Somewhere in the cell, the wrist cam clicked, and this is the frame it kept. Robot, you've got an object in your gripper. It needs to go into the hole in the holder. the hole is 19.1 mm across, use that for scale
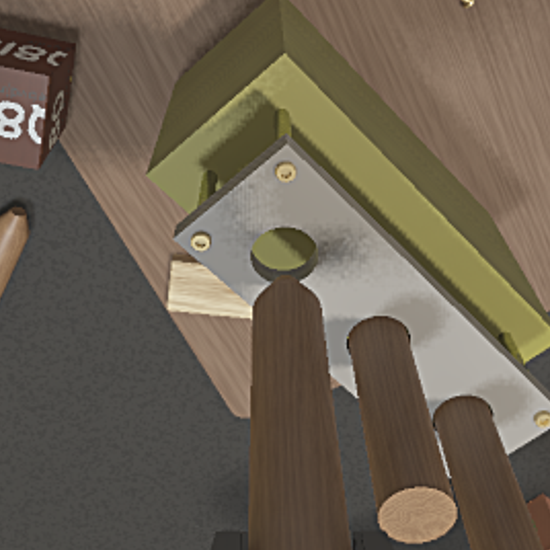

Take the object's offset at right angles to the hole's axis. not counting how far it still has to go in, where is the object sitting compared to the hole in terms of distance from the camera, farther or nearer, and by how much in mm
farther, 1 mm

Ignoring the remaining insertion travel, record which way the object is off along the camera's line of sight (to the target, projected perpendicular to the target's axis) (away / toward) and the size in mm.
Away, 1 mm

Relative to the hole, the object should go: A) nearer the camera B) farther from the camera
A
